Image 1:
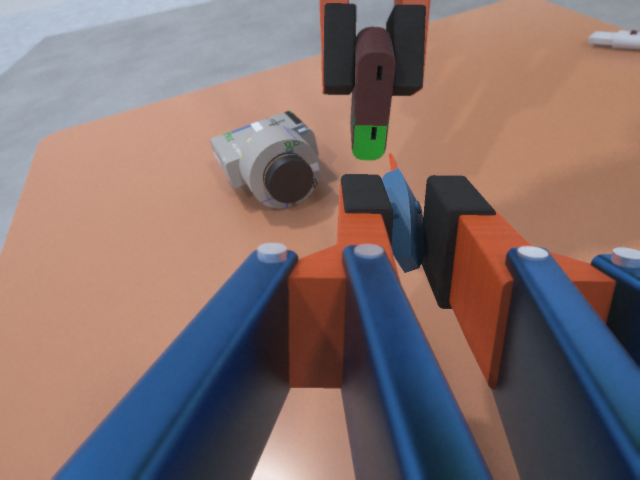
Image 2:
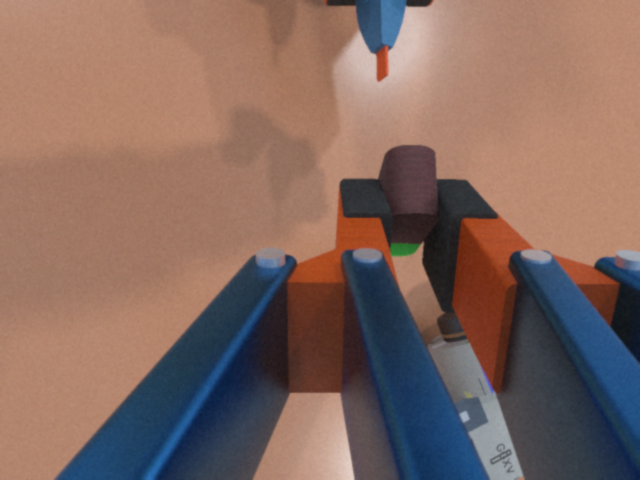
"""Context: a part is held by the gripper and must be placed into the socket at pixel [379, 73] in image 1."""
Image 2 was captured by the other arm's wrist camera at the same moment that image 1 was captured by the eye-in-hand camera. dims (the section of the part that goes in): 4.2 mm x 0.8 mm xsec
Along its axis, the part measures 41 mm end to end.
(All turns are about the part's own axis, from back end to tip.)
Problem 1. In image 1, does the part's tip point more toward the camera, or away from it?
Away

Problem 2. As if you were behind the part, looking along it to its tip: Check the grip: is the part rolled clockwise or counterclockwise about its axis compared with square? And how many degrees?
29 deg counterclockwise
